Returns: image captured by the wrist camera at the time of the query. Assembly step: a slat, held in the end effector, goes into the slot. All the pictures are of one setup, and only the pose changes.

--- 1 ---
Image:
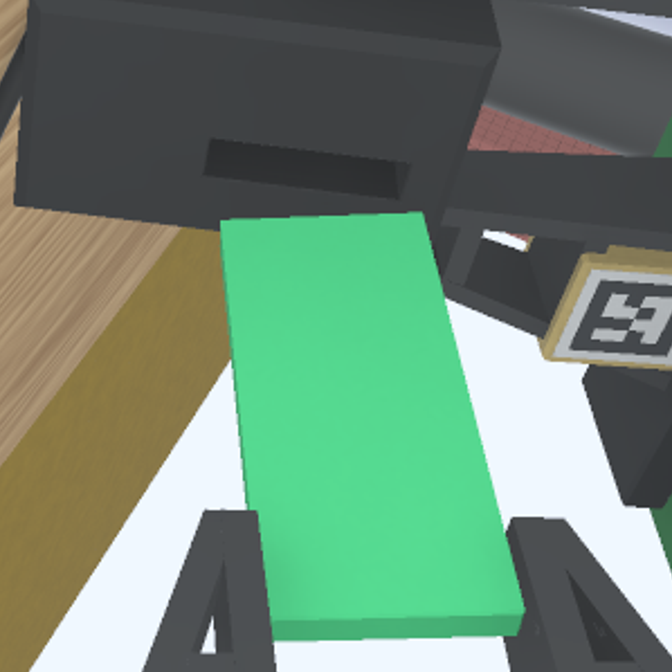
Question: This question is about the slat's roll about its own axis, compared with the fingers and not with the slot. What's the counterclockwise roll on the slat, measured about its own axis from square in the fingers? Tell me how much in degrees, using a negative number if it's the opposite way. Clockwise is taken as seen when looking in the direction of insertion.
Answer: 5
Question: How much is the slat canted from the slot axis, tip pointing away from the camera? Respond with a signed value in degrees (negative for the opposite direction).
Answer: -3
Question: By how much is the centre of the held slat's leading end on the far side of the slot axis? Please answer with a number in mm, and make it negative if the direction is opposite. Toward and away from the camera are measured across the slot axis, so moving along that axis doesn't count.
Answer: -3.7
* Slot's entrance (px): (305, 170)
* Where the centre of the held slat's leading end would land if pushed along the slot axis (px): (314, 142)
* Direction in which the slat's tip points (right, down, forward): [0.00, -0.66, 0.75]

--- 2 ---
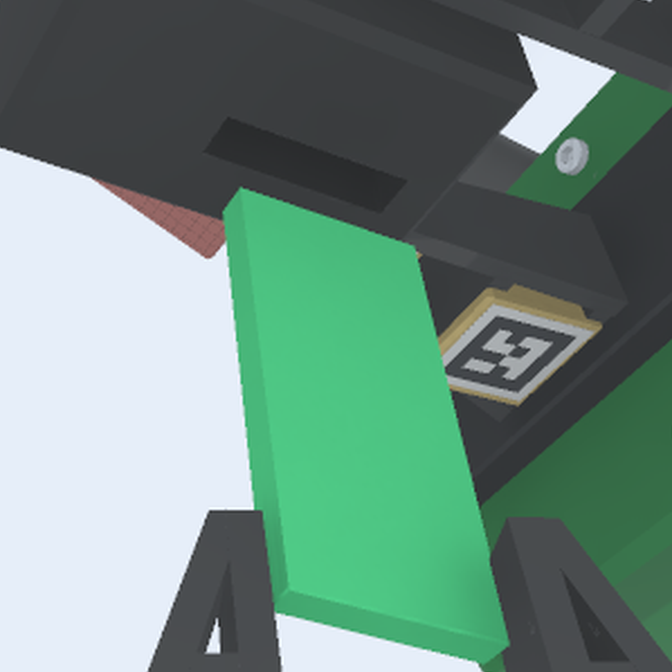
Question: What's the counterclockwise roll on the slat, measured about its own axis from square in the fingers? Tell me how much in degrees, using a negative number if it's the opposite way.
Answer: -22
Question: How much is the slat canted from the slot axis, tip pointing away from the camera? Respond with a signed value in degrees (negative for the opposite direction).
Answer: 1
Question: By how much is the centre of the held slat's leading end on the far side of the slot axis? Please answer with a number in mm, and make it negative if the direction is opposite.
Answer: -0.7
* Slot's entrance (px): (306, 168)
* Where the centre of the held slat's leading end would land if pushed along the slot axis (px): (308, 162)
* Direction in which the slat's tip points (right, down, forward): [0.00, -0.66, 0.75]

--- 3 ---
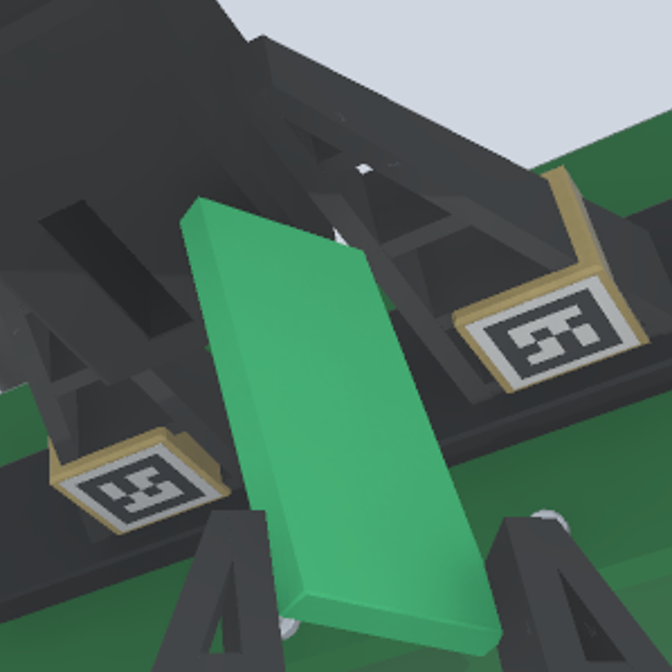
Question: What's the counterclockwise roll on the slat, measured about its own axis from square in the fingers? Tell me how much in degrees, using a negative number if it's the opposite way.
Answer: -26
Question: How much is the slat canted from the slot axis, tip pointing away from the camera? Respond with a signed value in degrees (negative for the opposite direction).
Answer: 1
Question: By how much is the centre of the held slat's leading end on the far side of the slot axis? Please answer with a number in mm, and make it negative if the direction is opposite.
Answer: -4.9
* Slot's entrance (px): (118, 273)
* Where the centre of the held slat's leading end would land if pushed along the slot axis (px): (271, 226)
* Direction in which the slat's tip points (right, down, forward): [-0.12, -0.64, 0.76]

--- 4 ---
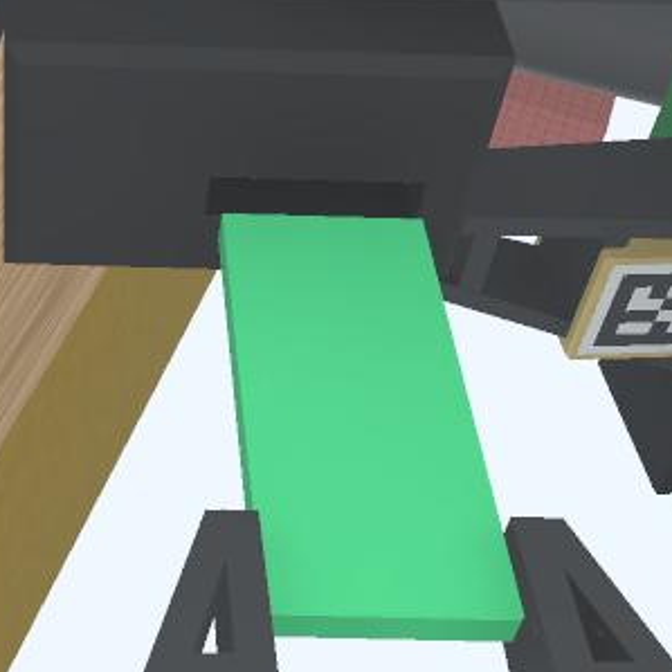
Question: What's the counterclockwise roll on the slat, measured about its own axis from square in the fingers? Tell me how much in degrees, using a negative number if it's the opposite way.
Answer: 0
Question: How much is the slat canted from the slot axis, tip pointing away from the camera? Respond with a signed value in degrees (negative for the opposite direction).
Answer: 0
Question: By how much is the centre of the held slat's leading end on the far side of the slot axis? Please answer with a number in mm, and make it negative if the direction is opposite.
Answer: 0.0
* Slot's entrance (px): (314, 200)
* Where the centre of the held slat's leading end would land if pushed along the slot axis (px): (314, 200)
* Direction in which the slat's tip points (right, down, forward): [0.00, -0.66, 0.75]

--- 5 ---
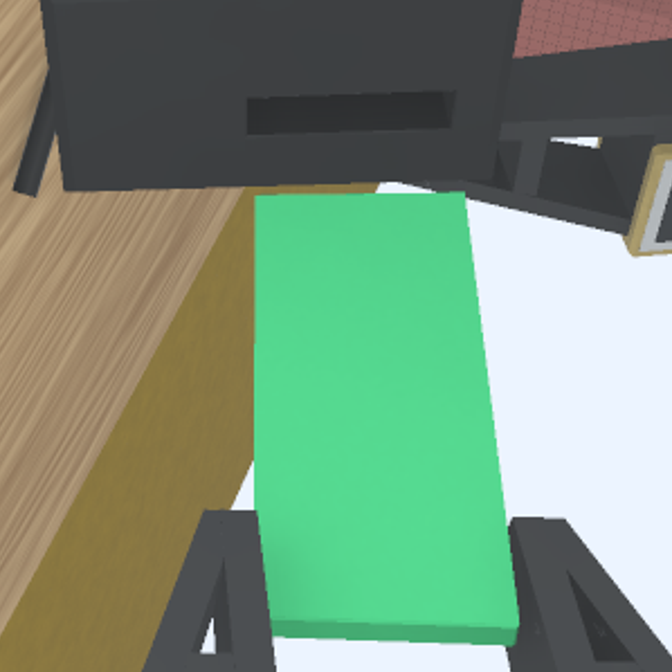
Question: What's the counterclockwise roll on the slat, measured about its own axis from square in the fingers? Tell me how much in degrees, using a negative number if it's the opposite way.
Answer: 9
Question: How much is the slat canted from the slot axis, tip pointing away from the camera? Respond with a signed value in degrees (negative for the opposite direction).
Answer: -3
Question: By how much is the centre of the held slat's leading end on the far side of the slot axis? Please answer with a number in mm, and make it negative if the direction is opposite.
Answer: -1.8
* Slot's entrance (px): (349, 114)
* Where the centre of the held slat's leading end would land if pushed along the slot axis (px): (342, 102)
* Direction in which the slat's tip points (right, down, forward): [0.09, -0.73, 0.68]

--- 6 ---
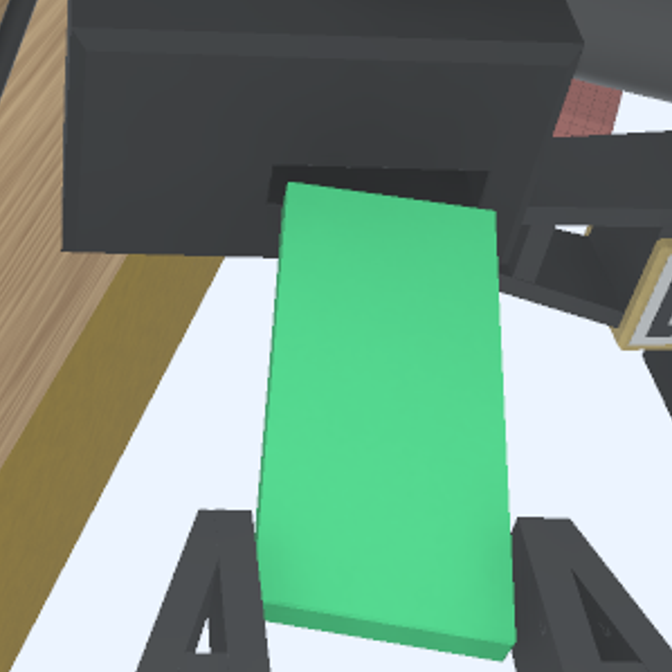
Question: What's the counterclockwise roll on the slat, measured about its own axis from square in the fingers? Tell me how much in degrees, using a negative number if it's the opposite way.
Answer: 0
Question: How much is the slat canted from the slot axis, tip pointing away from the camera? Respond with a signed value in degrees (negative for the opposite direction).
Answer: -3
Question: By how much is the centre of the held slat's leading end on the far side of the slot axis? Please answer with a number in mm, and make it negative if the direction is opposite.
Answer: -2.1
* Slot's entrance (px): (377, 189)
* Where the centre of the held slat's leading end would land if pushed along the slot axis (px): (379, 172)
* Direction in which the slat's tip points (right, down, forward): [0.16, -0.72, 0.67]

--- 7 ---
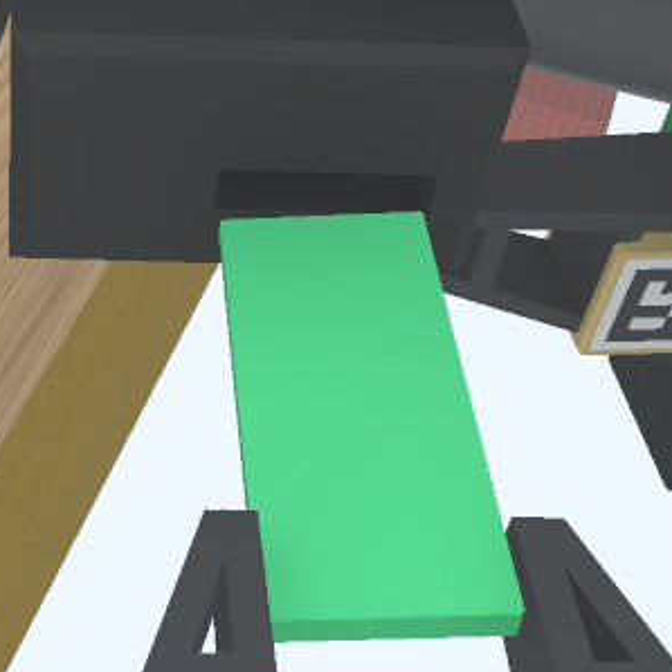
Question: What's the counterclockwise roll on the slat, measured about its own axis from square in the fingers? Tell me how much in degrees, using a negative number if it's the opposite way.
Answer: 6
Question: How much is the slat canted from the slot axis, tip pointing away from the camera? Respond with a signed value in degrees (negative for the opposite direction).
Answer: 0
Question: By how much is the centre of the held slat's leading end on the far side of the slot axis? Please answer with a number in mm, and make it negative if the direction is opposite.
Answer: 1.6
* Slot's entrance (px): (325, 194)
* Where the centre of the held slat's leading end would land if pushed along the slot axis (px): (316, 207)
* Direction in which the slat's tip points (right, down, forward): [0.00, -0.66, 0.75]

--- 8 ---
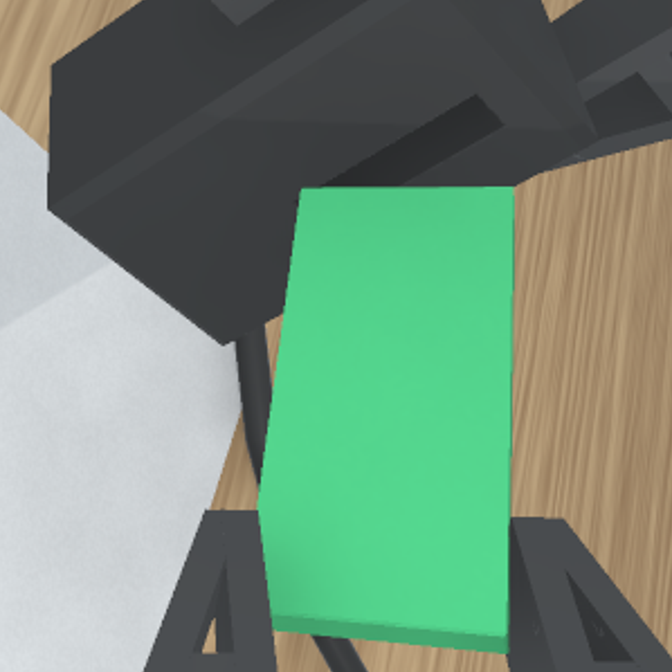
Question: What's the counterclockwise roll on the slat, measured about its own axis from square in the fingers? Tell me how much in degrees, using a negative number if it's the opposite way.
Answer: 18
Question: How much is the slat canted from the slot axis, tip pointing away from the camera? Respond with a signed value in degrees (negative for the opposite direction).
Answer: -4
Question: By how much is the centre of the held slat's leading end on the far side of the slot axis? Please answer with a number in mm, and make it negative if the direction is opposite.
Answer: -2.1
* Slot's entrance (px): (397, 165)
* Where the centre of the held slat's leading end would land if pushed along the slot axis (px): (394, 150)
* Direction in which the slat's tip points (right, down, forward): [0.21, -0.75, 0.63]
